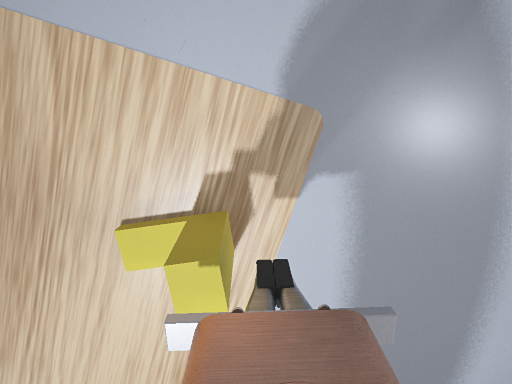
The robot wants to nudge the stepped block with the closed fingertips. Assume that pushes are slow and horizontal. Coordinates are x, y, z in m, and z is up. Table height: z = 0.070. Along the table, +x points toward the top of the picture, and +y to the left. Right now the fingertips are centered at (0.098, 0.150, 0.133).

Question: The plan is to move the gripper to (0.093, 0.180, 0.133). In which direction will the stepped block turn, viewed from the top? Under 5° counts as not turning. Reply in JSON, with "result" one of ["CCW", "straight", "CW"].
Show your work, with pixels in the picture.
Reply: The push goes from (272, 268) to (218, 276).
In the picture, it goes mostly left.
The center of mass is at (194, 253). Projected to the push's height, it's at (184, 281).
The push's line passes through the center of mass.
Pushing left, through the center of mass, slides it with almost no turn.
Answer: {"result": "straight"}

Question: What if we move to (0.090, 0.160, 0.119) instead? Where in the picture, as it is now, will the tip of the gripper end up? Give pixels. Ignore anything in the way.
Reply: (252, 267)

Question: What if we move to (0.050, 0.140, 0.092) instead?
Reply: (280, 297)

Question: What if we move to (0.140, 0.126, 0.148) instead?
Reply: (325, 203)

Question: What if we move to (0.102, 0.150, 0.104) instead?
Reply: (269, 239)

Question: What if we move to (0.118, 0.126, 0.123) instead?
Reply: (312, 226)

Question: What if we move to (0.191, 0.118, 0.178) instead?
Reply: (379, 89)

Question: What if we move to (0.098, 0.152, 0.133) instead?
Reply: (268, 268)

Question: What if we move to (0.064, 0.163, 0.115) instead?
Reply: (248, 302)
